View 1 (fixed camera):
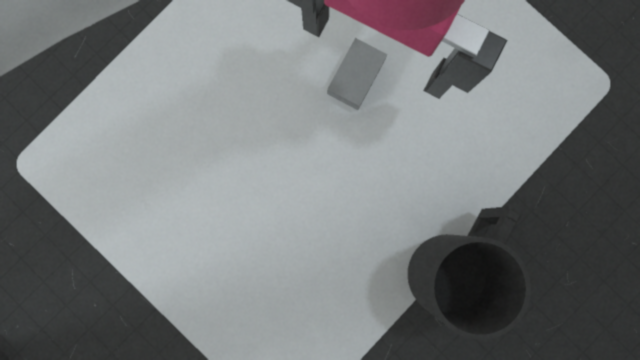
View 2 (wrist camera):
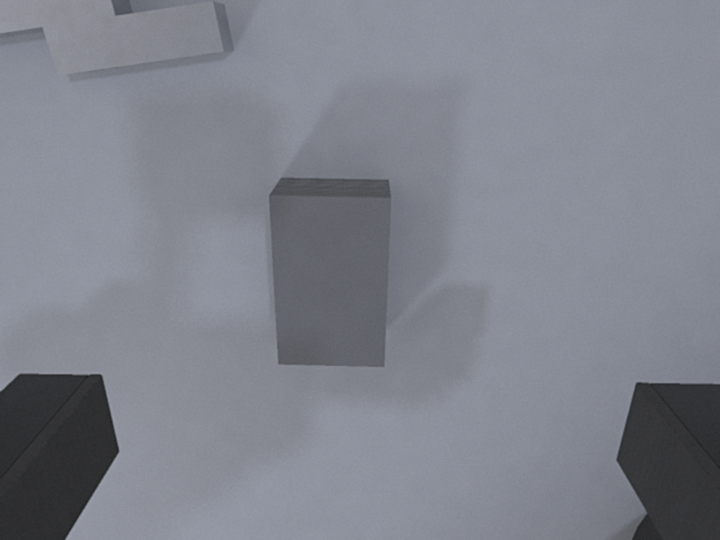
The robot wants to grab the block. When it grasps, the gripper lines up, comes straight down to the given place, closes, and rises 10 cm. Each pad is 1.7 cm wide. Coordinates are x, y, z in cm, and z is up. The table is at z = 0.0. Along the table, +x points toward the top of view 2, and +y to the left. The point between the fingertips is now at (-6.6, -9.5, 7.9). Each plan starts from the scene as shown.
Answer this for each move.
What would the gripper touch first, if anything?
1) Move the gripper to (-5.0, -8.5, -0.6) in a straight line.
The table
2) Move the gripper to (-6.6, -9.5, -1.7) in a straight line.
The table
